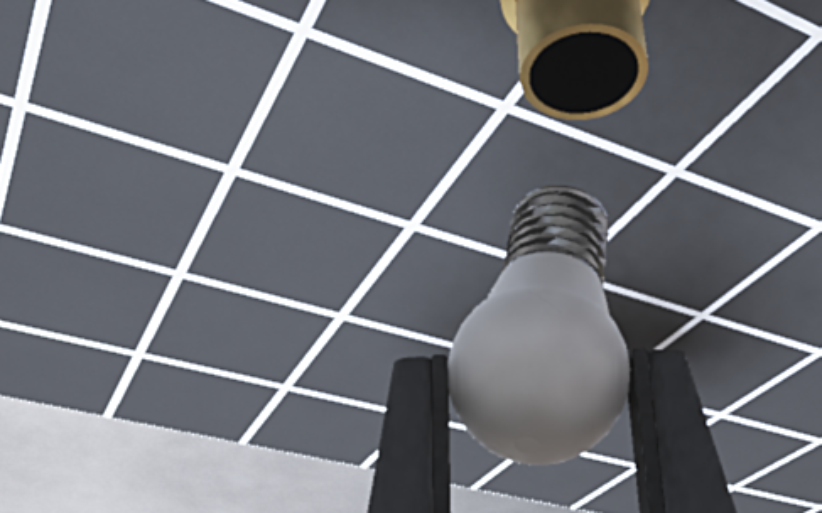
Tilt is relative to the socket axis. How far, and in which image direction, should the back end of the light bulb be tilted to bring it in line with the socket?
8° to the right
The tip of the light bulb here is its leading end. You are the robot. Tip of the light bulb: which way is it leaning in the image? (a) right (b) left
a
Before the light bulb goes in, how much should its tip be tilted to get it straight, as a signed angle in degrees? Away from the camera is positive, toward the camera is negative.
-12°
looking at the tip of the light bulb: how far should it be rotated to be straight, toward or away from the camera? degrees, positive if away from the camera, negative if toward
-12°
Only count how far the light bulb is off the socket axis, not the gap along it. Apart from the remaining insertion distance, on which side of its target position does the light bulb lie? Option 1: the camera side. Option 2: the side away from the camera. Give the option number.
2
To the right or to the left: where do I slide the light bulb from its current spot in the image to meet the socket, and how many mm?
To the right, 4.8 mm
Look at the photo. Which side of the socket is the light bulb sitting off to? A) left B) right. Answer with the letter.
A
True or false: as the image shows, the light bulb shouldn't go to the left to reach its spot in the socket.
True
